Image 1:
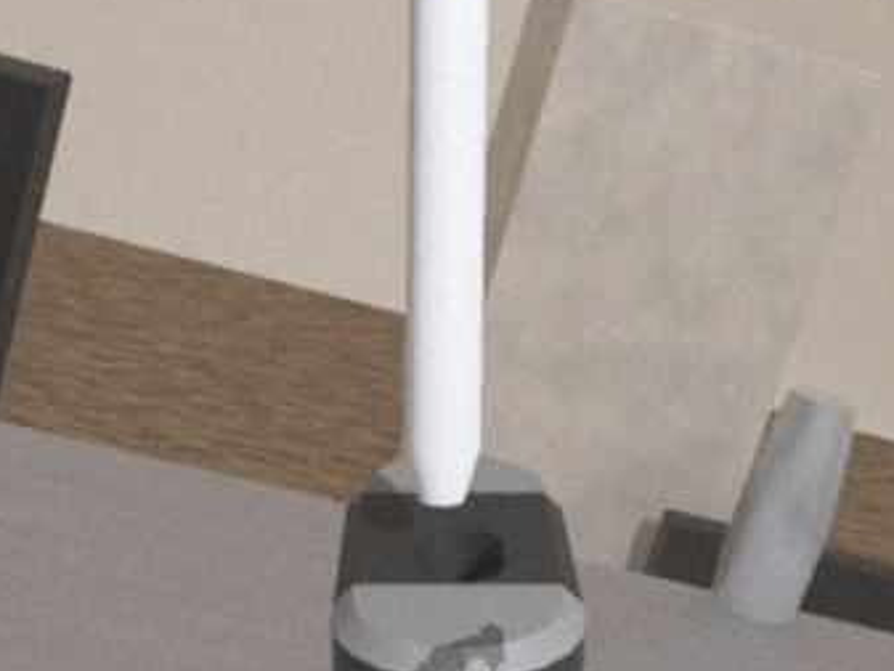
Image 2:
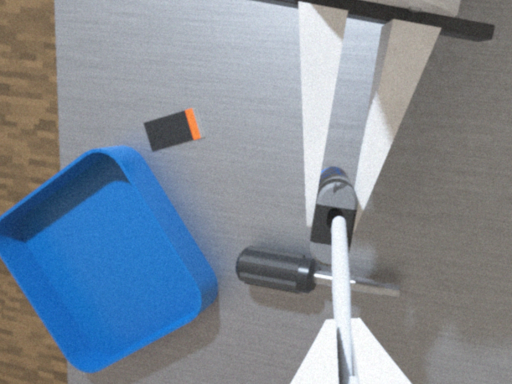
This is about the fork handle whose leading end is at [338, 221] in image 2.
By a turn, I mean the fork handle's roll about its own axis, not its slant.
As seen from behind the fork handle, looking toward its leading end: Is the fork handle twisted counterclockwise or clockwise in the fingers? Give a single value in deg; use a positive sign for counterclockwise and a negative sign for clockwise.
-11
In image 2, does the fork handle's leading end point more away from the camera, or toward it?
away
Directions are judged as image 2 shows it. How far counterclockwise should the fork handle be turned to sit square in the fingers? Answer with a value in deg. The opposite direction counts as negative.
+11
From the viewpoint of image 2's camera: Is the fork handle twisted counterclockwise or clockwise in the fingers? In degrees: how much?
11 degrees clockwise
